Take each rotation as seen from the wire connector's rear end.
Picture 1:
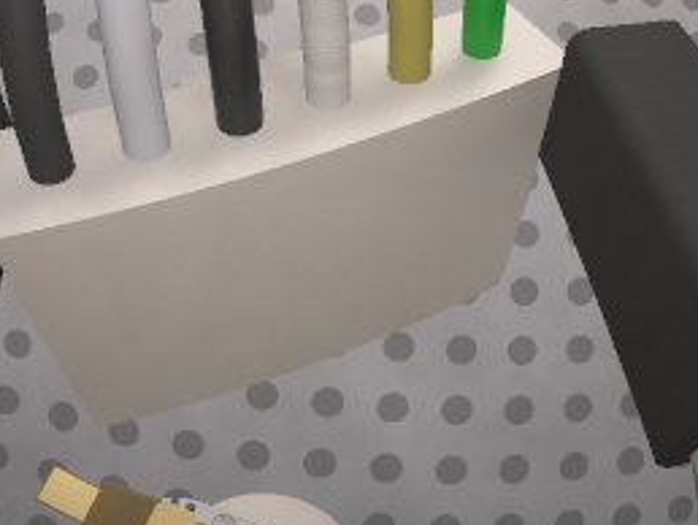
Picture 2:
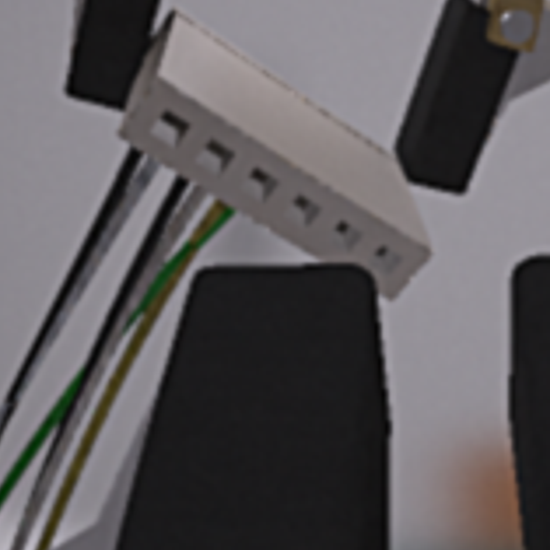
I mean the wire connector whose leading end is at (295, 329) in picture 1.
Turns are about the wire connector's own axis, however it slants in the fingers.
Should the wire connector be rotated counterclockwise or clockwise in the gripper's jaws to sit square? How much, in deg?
clockwise, 20°
